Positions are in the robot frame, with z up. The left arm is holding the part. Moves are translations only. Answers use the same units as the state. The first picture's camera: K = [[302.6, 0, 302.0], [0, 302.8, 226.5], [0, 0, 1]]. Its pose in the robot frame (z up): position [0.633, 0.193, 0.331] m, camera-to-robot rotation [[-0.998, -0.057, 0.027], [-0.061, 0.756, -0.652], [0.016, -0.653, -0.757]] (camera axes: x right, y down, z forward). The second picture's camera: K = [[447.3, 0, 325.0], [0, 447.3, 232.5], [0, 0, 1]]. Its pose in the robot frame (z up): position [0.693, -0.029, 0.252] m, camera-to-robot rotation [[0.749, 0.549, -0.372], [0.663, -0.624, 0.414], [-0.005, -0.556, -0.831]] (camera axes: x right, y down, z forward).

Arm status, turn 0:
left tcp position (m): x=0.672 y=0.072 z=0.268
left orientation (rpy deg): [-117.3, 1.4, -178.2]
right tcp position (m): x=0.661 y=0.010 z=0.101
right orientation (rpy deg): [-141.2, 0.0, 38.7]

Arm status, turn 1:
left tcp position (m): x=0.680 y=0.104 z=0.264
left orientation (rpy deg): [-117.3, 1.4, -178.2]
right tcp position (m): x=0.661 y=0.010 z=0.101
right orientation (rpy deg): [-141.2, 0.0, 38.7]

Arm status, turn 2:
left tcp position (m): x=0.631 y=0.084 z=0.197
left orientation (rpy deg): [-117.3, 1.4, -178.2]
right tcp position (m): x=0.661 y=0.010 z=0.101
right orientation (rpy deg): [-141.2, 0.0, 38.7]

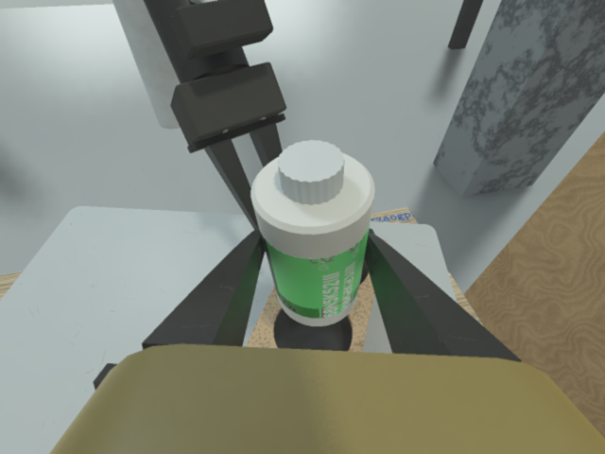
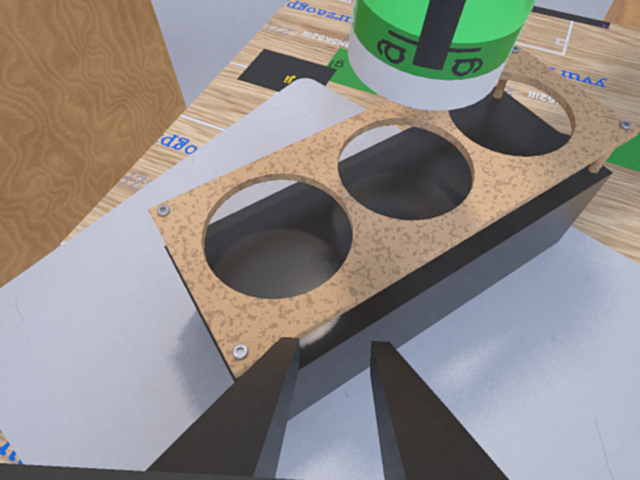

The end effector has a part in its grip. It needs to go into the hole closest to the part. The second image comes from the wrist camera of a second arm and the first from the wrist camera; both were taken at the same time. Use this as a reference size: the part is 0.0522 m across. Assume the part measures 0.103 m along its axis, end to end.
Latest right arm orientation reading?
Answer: [-141.2, 0.0, 38.7]
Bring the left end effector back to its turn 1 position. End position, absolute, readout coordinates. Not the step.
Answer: x=0.680 y=0.104 z=0.264
